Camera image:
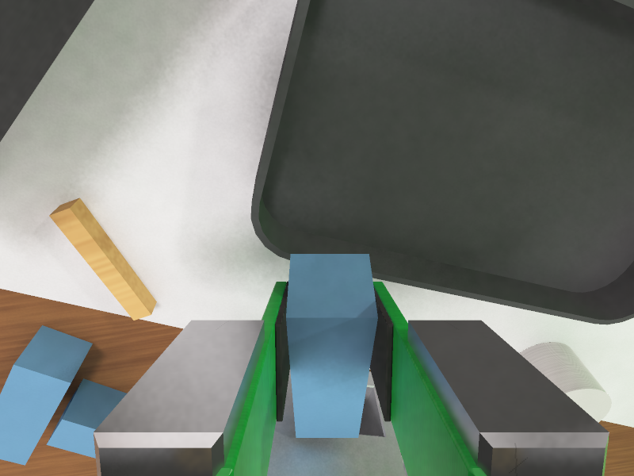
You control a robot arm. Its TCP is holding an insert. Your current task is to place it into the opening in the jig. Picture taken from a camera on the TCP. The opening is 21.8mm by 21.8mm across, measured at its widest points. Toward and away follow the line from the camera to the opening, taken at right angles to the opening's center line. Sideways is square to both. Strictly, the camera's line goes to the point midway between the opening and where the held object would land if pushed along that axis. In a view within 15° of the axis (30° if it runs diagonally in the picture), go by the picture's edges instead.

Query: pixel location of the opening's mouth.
(352, 407)
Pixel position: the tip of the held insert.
(326, 407)
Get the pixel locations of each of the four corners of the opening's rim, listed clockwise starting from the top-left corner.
(323, 380), (373, 386), (384, 435), (328, 430)
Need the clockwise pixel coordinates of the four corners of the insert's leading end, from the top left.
(298, 379), (354, 379), (358, 437), (295, 437)
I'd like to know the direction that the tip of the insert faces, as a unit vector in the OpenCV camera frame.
[0.00, 0.75, 0.66]
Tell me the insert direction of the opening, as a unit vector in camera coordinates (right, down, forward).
[-0.25, 0.83, 0.49]
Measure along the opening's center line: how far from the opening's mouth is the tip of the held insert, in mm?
6.9 mm
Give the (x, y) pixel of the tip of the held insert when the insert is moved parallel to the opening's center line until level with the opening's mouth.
(321, 418)
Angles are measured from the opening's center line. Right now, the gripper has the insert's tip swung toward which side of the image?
Right
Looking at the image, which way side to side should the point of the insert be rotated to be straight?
Left
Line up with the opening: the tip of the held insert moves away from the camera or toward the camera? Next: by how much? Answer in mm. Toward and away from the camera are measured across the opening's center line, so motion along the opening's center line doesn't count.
11.7 mm away
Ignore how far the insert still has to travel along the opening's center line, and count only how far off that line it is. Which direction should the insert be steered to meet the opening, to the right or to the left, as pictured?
It should be steered to the right.
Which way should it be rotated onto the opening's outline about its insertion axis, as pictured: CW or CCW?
CCW
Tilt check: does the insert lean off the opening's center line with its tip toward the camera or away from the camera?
Away
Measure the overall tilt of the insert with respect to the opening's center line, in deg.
18
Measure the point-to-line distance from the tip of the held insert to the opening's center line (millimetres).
14.7
